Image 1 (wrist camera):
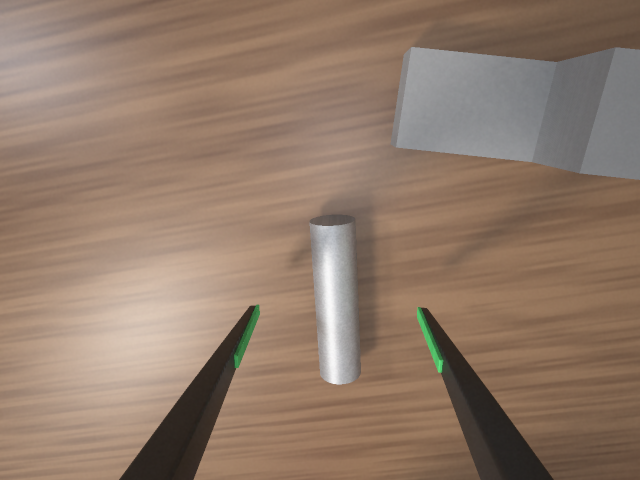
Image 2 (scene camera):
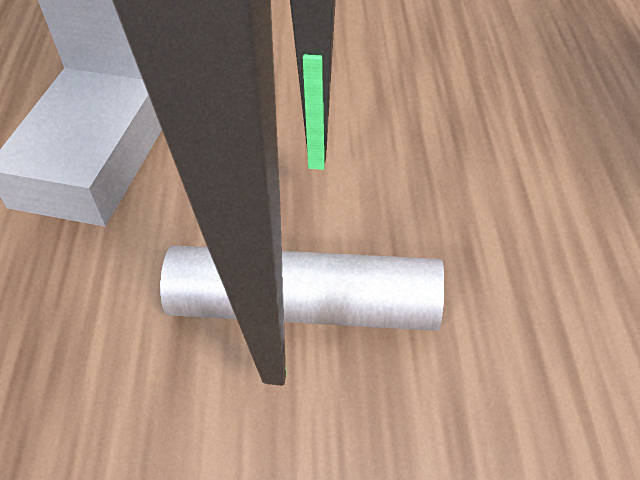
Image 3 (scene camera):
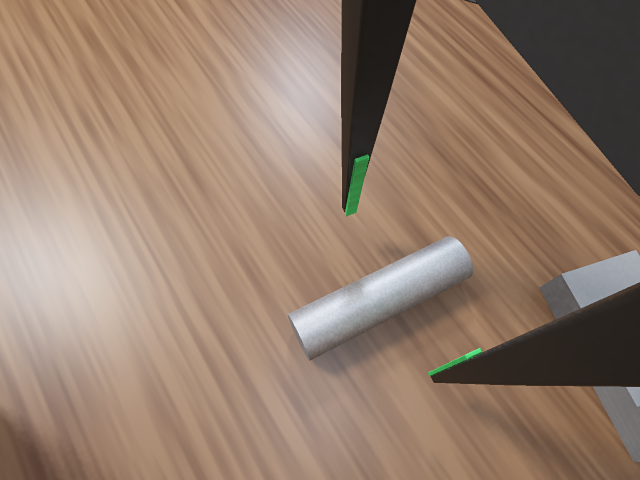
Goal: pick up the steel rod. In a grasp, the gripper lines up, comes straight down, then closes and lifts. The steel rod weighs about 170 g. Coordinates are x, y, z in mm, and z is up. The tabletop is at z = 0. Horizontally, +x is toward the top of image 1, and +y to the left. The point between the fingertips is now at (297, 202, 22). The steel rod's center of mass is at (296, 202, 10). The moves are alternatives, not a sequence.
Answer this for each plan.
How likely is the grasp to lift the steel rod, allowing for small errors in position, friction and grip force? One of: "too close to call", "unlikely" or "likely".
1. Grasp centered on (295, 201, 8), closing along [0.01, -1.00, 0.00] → likely
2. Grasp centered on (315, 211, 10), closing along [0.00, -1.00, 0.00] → likely
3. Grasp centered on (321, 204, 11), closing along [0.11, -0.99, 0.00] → too close to call
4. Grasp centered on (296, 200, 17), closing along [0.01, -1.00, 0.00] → unlikely
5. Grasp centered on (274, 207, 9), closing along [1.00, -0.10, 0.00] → unlikely
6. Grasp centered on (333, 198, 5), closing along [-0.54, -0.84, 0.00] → unlikely
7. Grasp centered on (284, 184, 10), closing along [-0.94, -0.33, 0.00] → unlikely
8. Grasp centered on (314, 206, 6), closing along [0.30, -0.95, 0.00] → likely
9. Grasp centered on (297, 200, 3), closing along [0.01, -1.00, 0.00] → likely
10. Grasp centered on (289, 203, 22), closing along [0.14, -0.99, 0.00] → unlikely
